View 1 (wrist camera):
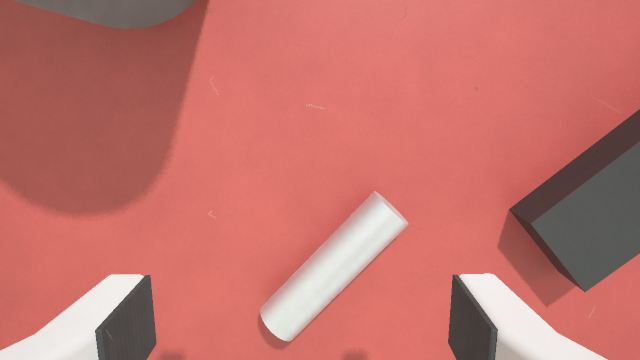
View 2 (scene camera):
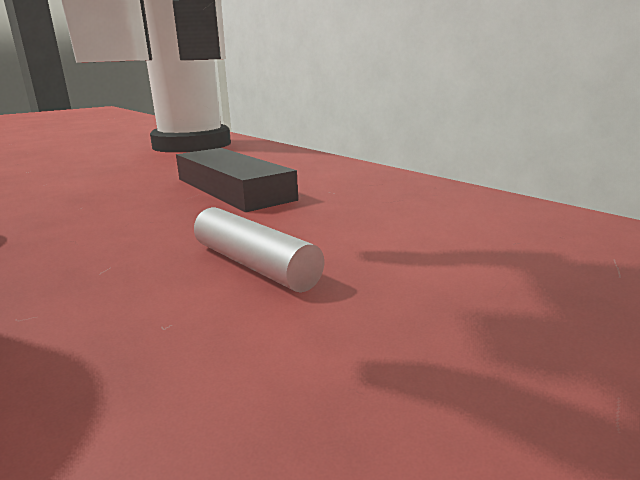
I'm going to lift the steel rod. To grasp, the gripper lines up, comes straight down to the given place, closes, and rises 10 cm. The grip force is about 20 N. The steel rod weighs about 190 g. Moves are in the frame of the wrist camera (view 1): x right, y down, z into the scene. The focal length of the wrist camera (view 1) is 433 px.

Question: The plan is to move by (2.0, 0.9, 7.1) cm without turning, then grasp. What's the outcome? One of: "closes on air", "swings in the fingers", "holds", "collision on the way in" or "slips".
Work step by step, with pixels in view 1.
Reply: Open fingertips: (267, 280) and (446, 279)
Their height above the table: 2.4 cm
Way in: clear.
Between the pads: nothing. They close 0.3 cm short of it.
Answer: closes on air

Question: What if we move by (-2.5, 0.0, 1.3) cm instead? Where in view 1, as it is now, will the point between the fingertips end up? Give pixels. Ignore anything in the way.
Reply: (214, 295)

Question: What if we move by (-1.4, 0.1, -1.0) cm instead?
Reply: (240, 325)
